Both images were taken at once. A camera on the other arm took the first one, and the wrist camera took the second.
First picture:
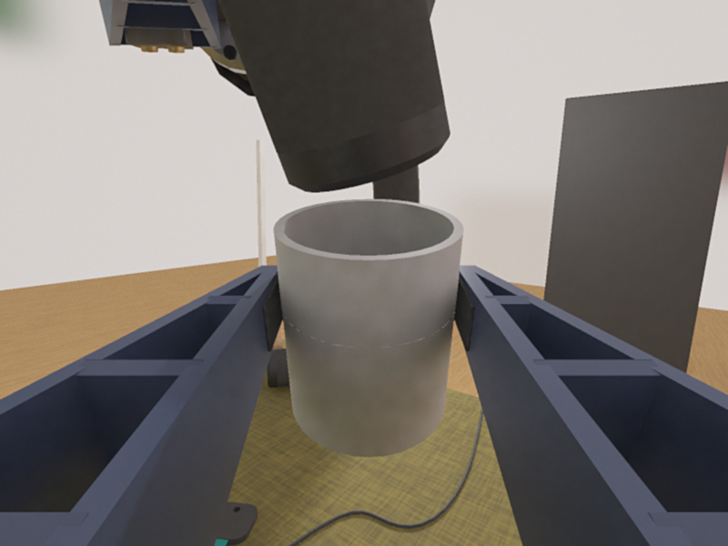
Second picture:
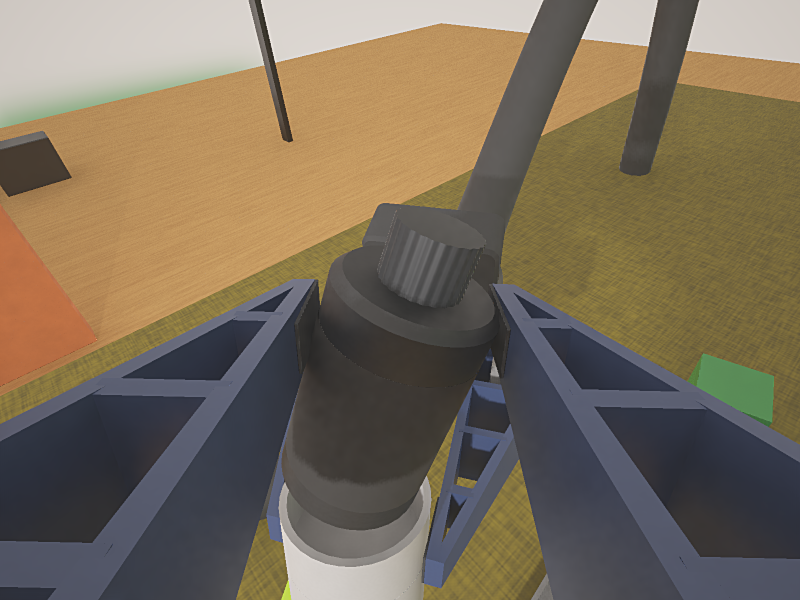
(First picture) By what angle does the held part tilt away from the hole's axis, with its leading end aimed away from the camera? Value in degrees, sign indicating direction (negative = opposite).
+2
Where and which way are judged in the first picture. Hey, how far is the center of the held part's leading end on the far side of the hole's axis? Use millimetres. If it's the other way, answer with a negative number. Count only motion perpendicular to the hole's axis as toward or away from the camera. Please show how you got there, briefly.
The first picture: leading end at [369, 164], hole at [368, 223]
The second picture: leading end at [350, 468], hole at [356, 492]
Let g be the gap along the axis, d the offset away from the first picture's camera, and s the offset to the right in the first picture
s ≈ 0.2 mm
In the first picture it looks 12.2 mm out along the axis: 0.95 g + 0.31 d = 12.2
In the second picture it looks 5.7 mm out along the axis: 0.64 g - 0.71 d + 0.29 s = 5.7
Solving: g = 11.9 mm, d = 2.8 mm
Answer: +2.8
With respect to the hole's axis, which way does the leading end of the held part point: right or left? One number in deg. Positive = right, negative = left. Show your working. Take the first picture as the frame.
Leading end at [369, 164]
20 mm back along its center line: [340, 61]
If it were straight, that would be at [369, 57]
The difference has a component of 29.1 px left
At about 5.29 px/mm, that's 29.1 / 5.29 = 5.5 mm
Its tail end leans asin(5.5 / 20) = 16° that way, so its leading end points right
Answer: +16
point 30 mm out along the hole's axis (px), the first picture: [368, 67]
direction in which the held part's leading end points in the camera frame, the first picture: [0.28, 0.86, 0.43]
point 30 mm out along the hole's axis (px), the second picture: [354, 405]
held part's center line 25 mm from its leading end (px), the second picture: [377, 396]
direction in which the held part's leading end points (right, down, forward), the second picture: [-0.30, 0.83, 0.47]
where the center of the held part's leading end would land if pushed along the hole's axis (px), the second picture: [351, 501]
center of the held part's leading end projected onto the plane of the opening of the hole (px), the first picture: [369, 219]
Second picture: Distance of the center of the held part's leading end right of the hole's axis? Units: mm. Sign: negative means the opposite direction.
-1.3
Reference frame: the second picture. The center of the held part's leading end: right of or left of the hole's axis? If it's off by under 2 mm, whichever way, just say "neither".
neither
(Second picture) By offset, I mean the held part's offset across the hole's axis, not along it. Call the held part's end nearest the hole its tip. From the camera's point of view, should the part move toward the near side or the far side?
Toward the far side.
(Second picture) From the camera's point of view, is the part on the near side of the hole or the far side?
The near side.
